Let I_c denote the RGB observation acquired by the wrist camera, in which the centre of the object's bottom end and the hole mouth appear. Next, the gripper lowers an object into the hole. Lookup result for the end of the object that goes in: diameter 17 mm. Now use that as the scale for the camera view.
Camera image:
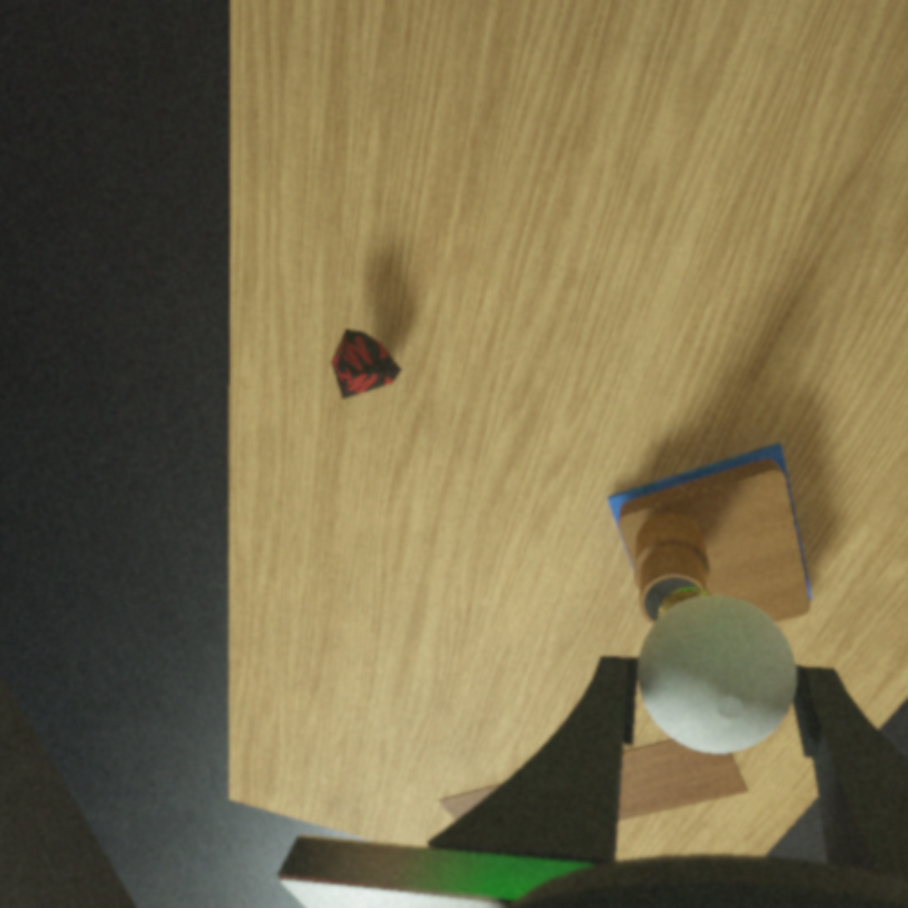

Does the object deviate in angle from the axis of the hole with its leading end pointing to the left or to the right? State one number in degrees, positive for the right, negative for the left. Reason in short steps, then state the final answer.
Leading end at (689, 616)
50 mm back along its center line: (729, 705)
If it were straight, that would be at (708, 771)
The difference has a component of 25.8 px to the right
At about 5.87 px/mm, that's 25.8 / 5.87 = 4.4 mm
Its tail end leans asin(4.4 / 50) = 5° that way, so its leading end points to the left
So: -5

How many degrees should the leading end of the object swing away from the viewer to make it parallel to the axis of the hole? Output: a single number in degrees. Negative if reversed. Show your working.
If it were straight, the object would be seen about 34° from end-on
It's seen about 19° from end-on
Its tail end leans 34 - 19 = 15° toward the viewer, so its leading end points away from the viewer
So: -15

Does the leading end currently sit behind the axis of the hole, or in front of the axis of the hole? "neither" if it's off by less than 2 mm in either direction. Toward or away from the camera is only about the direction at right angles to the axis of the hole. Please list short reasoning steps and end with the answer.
Leading end at (689, 616), hole at (674, 603)
Gap along the axis ≈ 18.1 mm
Pushed straight in, it lands at (685, 581)
Its miss has a component of 20.2 px toward the viewer
Scale that way ≈ 2.93 px/mm
Offset = 20.2 / 2.93 = 6.9 mm
So: In front

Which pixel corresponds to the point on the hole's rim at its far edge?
(676, 627)

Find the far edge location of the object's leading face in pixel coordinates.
(693, 644)

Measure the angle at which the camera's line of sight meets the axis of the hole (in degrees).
32 deg

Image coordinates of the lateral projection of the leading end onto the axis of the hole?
(676, 639)

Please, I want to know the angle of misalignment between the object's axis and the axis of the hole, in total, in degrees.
16 deg
